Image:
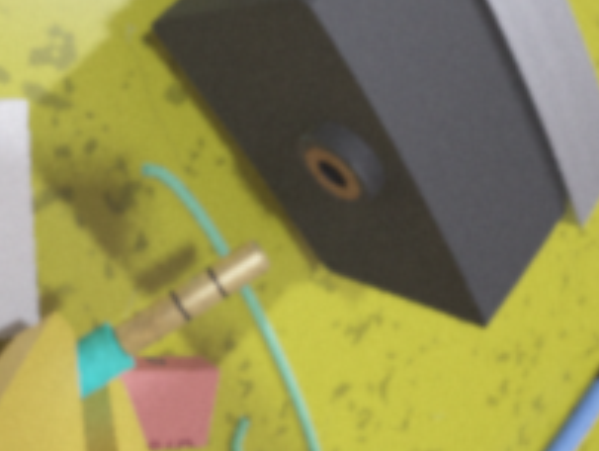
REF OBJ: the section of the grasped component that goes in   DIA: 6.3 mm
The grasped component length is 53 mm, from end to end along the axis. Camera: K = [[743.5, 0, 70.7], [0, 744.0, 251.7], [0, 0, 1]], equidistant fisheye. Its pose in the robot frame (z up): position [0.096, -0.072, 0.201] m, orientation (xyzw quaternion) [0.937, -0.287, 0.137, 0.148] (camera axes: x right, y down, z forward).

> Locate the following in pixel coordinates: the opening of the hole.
(332, 174)
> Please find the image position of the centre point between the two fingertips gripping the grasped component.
(71, 356)
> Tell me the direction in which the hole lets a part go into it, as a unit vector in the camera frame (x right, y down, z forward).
[0.70, -0.70, 0.11]
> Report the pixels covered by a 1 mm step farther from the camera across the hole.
2.3
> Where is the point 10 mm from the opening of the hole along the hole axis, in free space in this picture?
(298, 212)
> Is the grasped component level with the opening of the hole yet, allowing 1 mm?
No
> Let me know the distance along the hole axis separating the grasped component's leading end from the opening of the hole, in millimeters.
20.0
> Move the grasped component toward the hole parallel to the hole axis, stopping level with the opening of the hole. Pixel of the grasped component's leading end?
(333, 174)
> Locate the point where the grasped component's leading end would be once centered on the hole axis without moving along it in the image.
(262, 251)
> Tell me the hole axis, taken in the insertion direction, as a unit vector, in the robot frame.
[0.99, 0.17, 0.00]
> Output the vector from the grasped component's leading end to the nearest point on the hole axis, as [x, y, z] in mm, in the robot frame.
[0.0, 0.1, -0.2]
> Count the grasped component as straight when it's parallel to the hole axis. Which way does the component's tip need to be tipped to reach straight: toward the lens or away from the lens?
Away from the lens, by 15°.
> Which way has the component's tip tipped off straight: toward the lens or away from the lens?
Toward the lens, by 15°.
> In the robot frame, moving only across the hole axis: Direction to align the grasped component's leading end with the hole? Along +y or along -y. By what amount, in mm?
0.1 mm +y
